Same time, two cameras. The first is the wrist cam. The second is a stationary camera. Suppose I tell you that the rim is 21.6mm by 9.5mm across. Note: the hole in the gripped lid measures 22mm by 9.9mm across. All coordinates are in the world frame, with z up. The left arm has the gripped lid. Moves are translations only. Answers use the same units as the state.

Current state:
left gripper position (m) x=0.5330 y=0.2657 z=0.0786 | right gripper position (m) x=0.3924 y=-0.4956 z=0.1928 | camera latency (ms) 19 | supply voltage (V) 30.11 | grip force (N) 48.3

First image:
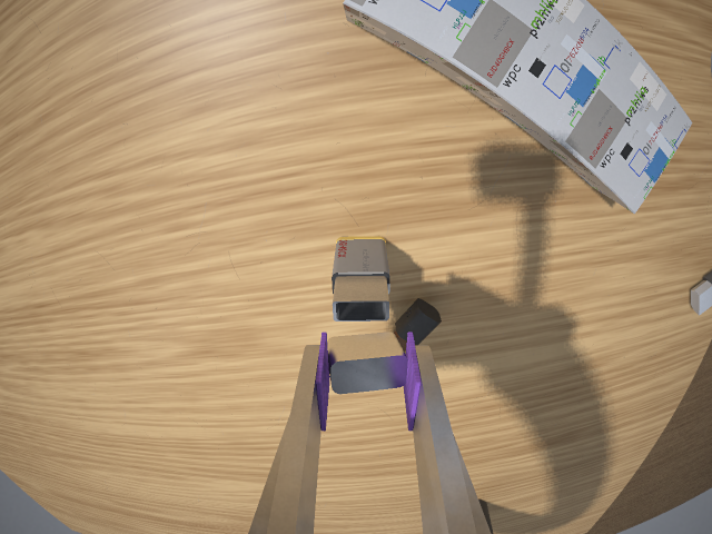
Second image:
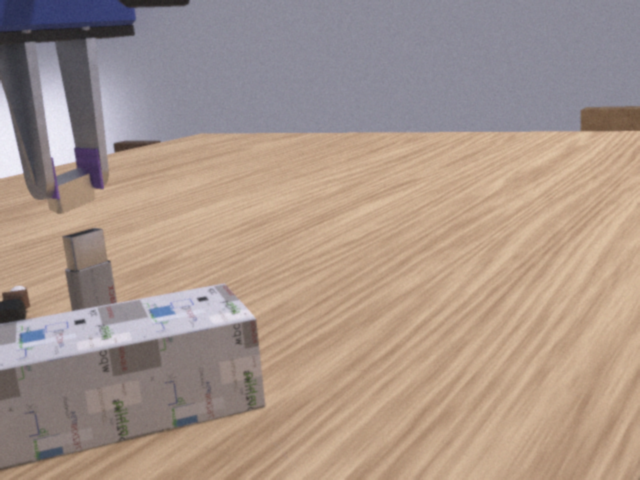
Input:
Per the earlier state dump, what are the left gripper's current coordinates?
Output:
x=0.5330 y=0.2657 z=0.0786
